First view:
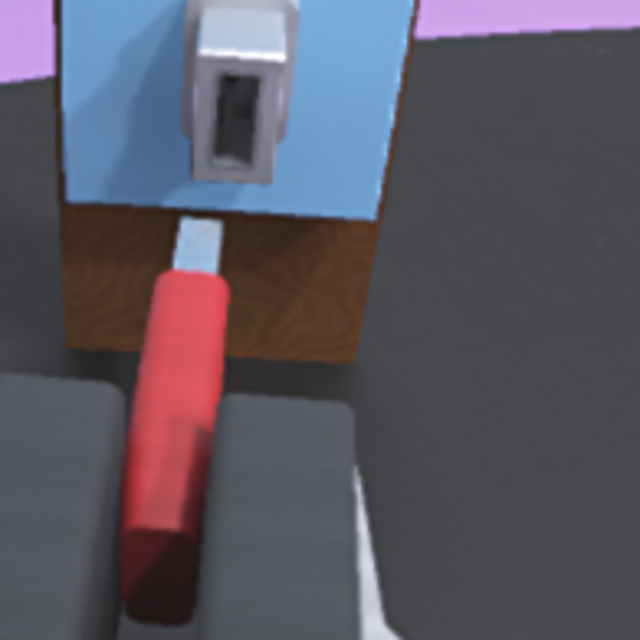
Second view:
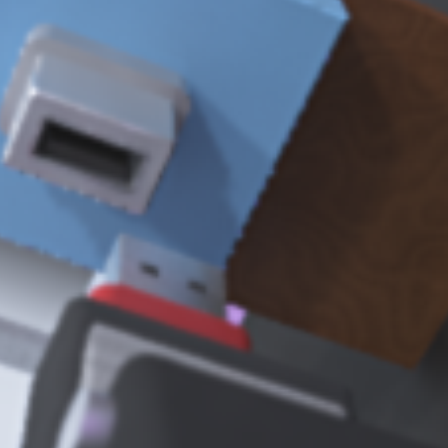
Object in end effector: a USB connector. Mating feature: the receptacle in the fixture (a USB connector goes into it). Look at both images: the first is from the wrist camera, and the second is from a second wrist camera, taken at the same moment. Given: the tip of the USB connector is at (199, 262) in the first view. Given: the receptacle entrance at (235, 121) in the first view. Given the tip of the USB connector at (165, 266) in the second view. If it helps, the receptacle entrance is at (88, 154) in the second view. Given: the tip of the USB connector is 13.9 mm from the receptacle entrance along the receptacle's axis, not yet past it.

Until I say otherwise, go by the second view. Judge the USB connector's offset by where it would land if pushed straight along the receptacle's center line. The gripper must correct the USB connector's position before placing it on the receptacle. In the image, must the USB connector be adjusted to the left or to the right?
To the left
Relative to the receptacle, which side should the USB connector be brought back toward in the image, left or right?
Left
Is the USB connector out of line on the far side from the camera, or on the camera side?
On the far side from the camera, 6.6 mm.
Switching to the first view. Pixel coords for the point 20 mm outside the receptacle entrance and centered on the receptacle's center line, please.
(232, 216)
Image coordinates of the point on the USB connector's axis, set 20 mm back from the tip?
(182, 385)
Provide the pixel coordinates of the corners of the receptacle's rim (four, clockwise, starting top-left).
(219, 73), (260, 76), (252, 166), (212, 164)
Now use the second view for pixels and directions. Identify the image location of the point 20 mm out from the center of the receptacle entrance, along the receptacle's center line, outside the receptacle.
(79, 235)
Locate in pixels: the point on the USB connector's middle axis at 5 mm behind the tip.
(165, 292)
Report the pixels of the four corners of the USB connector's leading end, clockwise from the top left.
(120, 231), (225, 268), (208, 301), (105, 264)
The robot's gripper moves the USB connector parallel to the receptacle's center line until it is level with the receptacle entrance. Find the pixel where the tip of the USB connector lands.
(164, 209)
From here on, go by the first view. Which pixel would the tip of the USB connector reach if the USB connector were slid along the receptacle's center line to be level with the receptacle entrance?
(204, 194)
